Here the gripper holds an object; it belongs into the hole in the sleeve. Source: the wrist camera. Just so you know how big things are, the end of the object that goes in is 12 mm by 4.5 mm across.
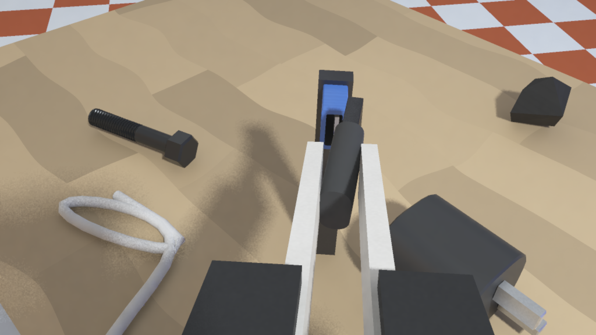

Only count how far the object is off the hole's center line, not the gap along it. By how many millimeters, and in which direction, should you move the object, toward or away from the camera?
13.5 mm away from the camera

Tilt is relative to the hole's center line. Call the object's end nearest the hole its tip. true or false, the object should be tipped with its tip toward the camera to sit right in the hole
false

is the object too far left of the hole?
no

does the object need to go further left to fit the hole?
yes

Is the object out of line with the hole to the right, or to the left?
right

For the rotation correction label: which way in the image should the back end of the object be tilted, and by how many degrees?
Right, 8°
